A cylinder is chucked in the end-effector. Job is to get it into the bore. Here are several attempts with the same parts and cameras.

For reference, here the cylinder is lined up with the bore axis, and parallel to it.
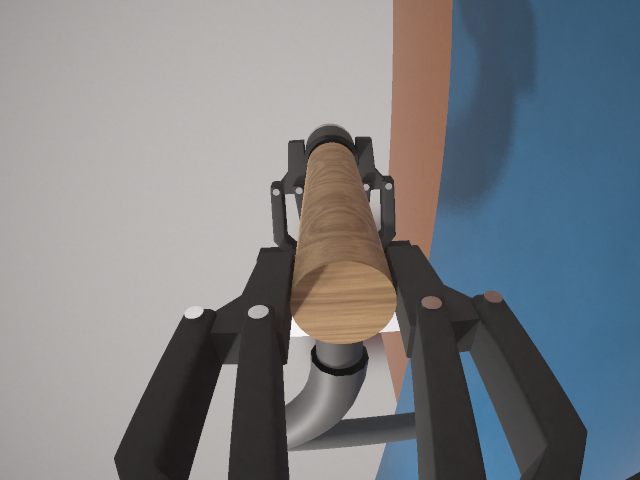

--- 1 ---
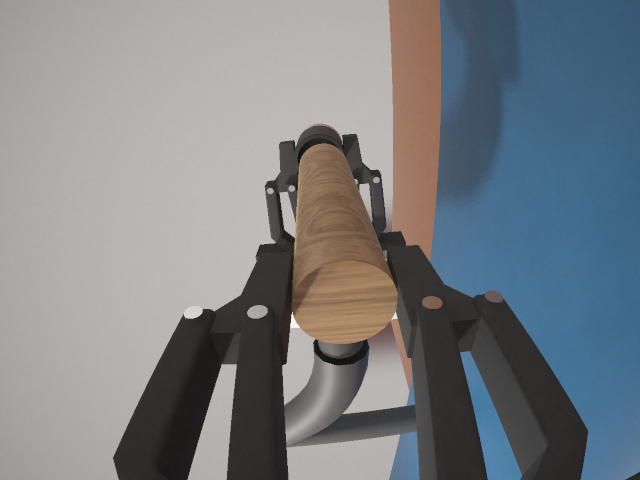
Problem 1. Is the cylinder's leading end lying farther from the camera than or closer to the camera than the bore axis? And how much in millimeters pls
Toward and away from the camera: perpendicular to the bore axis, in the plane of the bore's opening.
2 mm closer
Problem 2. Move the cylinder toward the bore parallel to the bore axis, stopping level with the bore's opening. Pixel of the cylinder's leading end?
(323, 156)

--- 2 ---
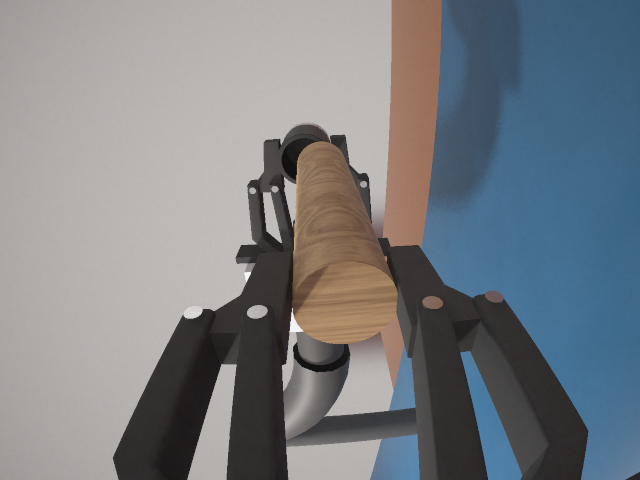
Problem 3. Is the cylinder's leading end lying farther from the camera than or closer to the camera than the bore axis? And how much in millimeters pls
2 mm closer
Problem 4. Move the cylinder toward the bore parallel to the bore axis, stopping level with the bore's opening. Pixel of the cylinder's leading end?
(321, 159)

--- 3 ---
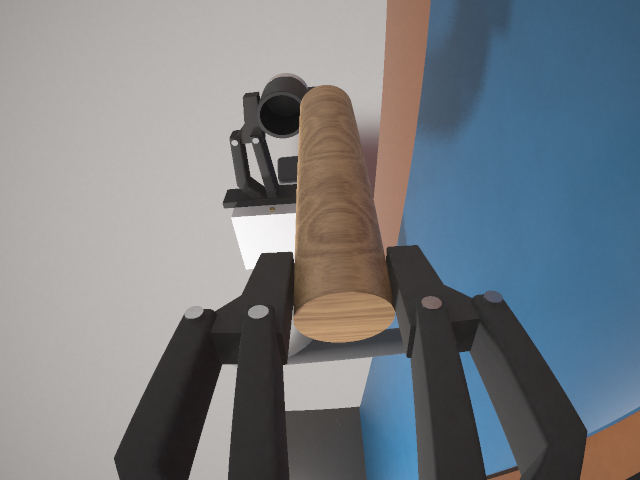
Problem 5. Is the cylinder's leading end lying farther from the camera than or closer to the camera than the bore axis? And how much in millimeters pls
19 mm closer
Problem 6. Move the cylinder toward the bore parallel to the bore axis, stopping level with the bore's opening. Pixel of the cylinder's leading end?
(324, 90)

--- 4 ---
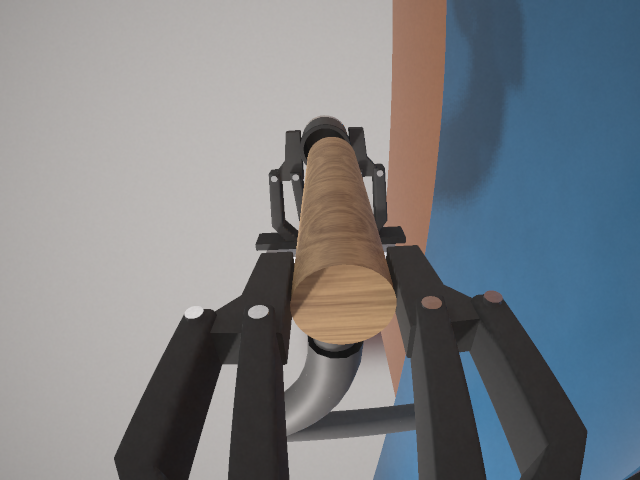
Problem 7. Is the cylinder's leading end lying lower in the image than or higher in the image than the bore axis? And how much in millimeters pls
0 mm
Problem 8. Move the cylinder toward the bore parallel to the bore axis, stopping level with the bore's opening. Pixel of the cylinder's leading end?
(330, 149)

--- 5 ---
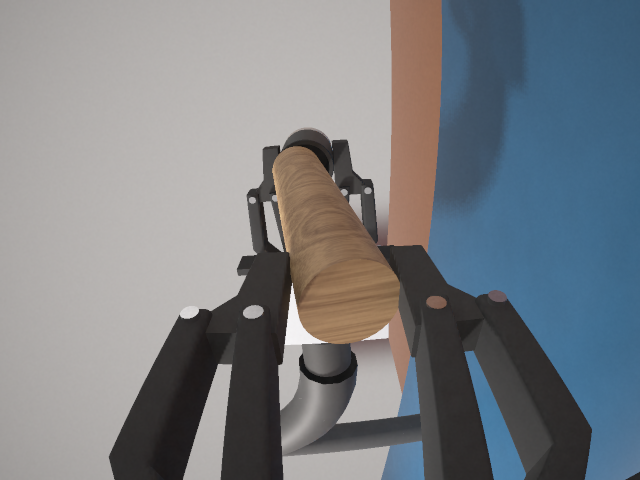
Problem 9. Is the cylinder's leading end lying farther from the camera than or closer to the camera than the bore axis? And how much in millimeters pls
1 mm farther
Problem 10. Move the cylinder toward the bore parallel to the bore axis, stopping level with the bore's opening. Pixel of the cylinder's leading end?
(297, 168)
